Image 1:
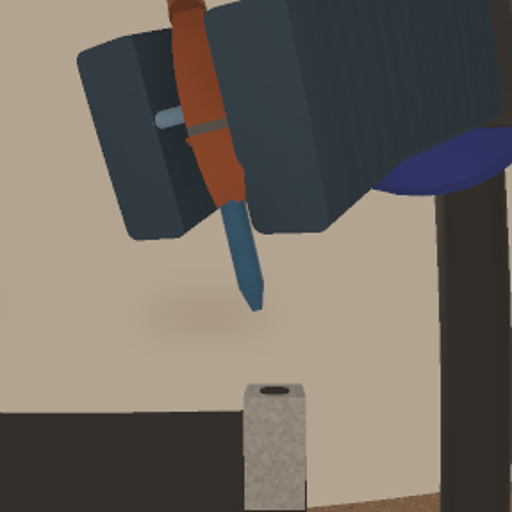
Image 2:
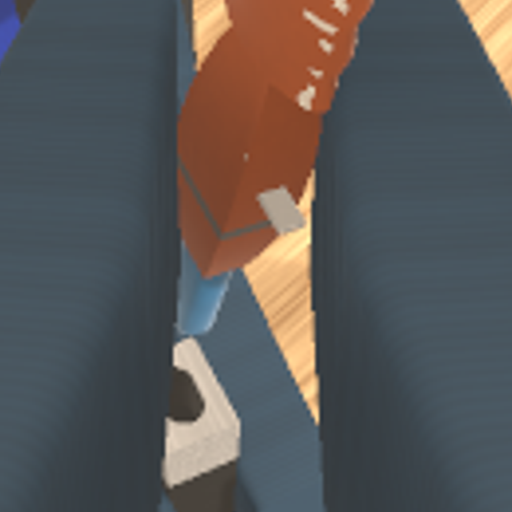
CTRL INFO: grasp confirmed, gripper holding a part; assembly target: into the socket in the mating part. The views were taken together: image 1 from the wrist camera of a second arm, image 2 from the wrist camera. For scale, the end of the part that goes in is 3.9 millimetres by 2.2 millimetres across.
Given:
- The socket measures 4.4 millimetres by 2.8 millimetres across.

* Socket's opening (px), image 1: (274, 390)
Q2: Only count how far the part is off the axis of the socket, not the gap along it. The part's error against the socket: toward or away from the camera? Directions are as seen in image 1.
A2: Toward
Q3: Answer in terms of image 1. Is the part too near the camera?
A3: Yes
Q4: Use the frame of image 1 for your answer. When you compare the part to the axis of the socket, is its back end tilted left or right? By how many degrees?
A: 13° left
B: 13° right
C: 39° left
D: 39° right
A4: A
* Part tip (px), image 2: (183, 325)
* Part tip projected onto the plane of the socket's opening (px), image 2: (186, 361)
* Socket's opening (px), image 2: (178, 395)
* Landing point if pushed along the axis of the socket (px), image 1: (257, 394)
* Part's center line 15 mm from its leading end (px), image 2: (227, 196)
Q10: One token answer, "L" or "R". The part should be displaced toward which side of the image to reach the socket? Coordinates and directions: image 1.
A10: R
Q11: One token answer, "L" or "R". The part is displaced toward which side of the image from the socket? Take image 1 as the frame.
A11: L
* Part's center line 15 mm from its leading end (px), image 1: (219, 147)
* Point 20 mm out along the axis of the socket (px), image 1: (274, 178)
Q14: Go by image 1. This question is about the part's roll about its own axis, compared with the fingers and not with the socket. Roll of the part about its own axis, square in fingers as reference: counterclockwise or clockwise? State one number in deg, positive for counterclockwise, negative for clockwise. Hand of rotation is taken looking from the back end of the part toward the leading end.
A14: 27
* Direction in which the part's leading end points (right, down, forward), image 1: [0.22, 0.96, 0.17]
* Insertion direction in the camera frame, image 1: [0.00, 0.99, 0.10]
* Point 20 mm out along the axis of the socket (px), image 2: (170, 293)
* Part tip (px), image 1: (257, 309)
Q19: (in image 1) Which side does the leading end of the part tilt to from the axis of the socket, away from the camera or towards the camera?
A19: Away
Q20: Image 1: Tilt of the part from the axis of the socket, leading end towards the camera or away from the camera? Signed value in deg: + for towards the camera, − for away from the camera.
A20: -4
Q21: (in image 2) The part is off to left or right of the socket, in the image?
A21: Right
